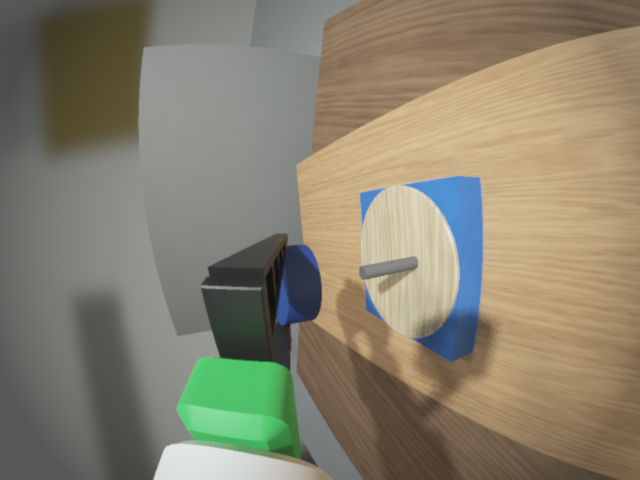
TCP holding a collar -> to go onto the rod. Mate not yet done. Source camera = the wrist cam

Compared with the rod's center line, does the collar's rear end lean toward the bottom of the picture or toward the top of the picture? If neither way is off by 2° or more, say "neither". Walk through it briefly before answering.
Leading end at (306, 282)
10 mm back along its center line: (292, 284)
If it were straight, that would be at (292, 284)
The difference has a component of 0.7 px toward the top of the picture
At about 1.45 px/mm, that's 0.7 / 1.45 = 0.5 mm
Its rear end leans asin(0.5 / 10) = 3° that way, so its leading end points toward the bottom of the picture
Final answer: up

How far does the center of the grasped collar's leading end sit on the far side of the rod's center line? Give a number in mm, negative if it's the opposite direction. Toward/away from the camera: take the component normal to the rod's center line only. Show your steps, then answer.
Leading end at (306, 282), rod at (362, 273)
Gap along the axis ≈ 43.1 mm
Pushed straight on, it lands at (360, 272)
Its miss has a component of 1.7 px to the far side
Scale that way ≈ 0.61 px/mm
Offset = 1.7 / 0.61 = 2.8 mm
Final answer: +2.8

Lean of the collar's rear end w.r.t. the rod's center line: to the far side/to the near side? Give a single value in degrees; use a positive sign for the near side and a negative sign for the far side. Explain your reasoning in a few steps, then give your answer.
If it were straight, the collar would be seen about 75° from end-on
It's seen about 70° from end-on
Its rear end leans 75 - 70 = 5° to the near side, so its leading end points to the far side
Final answer: +5

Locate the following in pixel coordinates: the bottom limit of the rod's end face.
(363, 280)

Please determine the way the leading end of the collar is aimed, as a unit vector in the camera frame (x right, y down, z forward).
[0.91, -0.04, 0.41]
